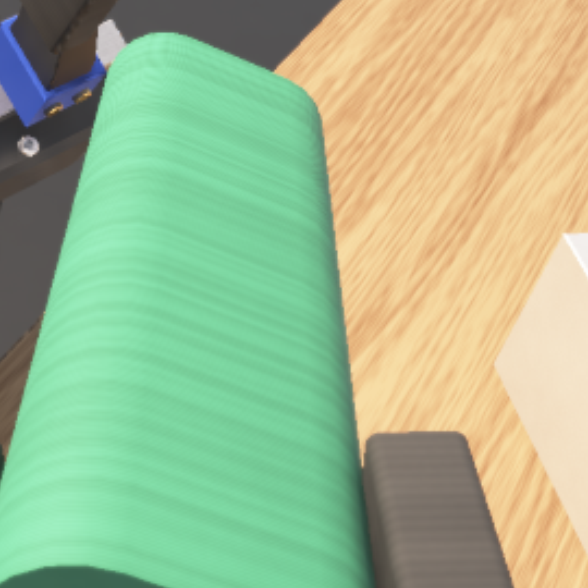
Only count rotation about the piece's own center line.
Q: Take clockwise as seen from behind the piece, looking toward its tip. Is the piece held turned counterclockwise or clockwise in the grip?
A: clockwise
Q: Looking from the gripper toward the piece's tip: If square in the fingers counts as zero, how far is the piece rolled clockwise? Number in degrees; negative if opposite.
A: 23
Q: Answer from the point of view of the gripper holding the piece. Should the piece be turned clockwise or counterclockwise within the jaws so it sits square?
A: counterclockwise
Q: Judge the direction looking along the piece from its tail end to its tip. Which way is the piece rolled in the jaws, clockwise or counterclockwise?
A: clockwise
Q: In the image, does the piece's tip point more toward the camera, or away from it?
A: away
